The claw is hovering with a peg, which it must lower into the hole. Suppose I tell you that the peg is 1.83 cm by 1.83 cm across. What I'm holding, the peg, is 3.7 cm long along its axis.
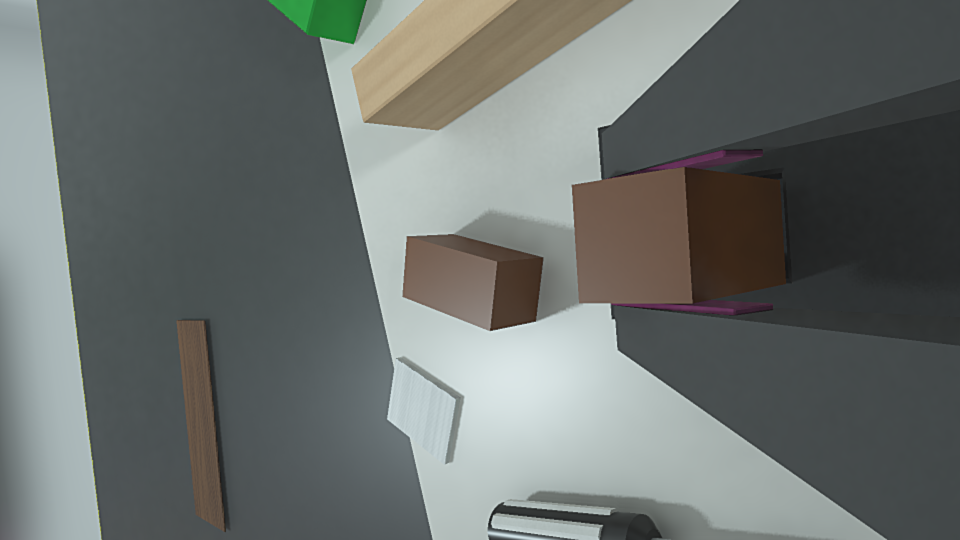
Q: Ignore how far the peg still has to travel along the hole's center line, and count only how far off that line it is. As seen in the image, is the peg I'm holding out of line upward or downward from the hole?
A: downward
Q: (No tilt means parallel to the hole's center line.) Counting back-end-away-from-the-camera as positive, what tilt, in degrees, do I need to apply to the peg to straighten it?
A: 2 degrees
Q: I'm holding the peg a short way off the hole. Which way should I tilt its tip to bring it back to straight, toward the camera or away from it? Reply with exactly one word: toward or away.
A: toward
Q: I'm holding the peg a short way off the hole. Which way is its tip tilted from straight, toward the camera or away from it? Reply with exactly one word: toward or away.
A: away
